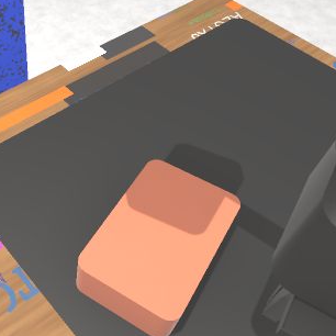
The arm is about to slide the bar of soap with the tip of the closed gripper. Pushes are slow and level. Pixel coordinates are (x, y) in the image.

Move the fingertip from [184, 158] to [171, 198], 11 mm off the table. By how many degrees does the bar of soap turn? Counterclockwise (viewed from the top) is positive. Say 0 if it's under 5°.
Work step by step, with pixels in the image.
In the image, it goes mostly down.
The center of mass is at [158, 242].
The push's line passes through the center of mass.
Pushing down, through the center of mass, slides it with almost no turn.
Answer: 0
